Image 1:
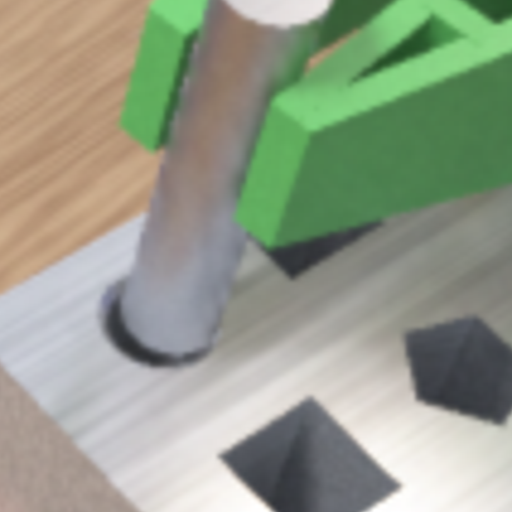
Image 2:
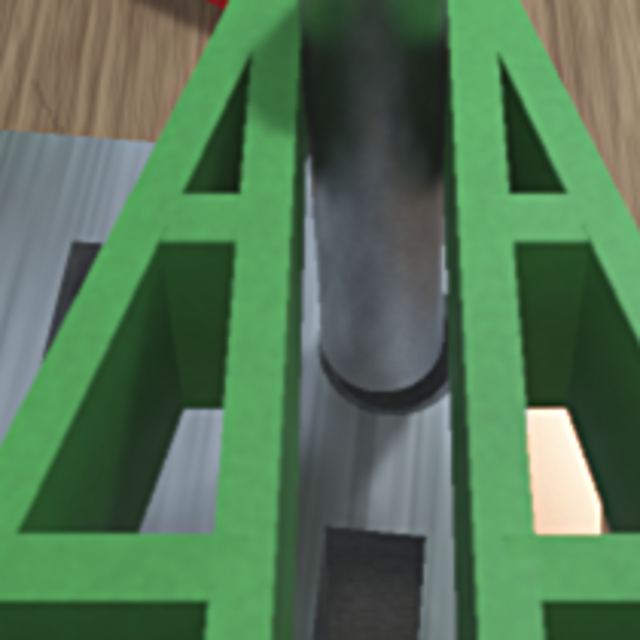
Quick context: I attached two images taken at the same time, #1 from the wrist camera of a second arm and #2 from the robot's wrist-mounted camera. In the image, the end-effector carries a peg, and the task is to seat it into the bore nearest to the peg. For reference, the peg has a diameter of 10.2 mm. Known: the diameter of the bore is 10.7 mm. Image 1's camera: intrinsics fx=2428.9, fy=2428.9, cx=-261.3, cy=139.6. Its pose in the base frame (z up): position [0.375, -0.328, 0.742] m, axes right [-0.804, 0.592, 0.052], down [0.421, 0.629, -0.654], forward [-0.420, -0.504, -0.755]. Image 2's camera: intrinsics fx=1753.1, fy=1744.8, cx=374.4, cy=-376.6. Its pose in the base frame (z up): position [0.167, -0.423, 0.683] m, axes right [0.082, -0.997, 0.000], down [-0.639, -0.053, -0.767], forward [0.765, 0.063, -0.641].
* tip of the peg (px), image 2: (382, 333)
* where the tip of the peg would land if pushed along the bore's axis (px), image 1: (166, 324)
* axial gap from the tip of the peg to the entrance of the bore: 2 mm
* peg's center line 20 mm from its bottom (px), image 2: (378, 194)
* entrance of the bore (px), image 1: (158, 320)
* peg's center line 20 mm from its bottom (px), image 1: (207, 195)
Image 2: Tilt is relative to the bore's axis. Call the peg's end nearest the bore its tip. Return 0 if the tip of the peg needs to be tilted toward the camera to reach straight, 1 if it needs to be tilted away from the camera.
1
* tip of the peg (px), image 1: (170, 312)
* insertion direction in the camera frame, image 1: [-0.05, 0.65, 0.75]
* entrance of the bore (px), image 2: (392, 342)
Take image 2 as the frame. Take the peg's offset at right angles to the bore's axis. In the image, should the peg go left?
No
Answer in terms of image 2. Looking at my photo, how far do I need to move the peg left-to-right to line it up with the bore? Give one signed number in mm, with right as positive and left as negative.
+1 mm
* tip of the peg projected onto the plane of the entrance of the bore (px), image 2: (382, 345)
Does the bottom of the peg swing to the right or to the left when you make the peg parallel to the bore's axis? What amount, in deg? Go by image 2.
1° left
